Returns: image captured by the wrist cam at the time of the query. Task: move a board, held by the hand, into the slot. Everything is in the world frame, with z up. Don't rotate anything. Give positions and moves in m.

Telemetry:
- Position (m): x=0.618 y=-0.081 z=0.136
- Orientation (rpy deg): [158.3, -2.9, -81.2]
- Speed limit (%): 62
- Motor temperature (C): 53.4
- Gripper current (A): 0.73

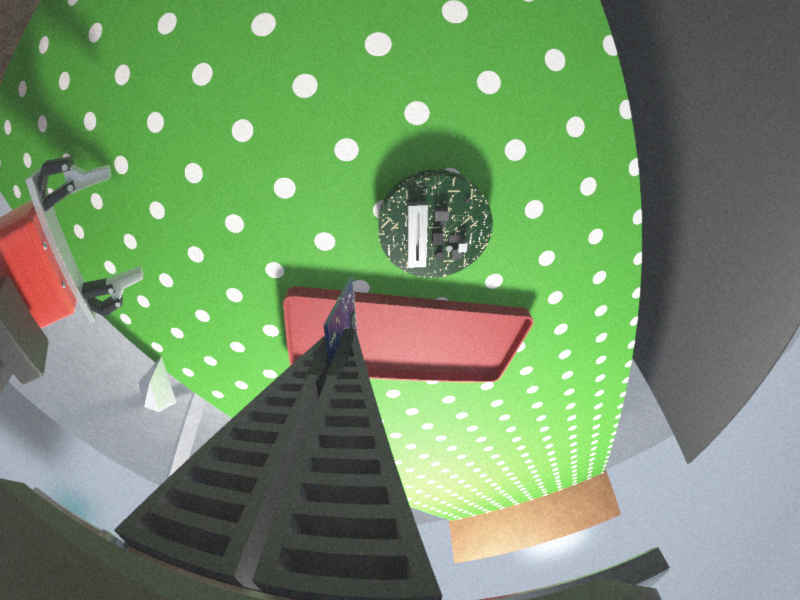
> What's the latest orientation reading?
[158.3, -2.9, -81.2]
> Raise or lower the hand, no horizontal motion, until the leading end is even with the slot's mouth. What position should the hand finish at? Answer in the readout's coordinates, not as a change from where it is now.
x=0.618 y=-0.081 z=0.054
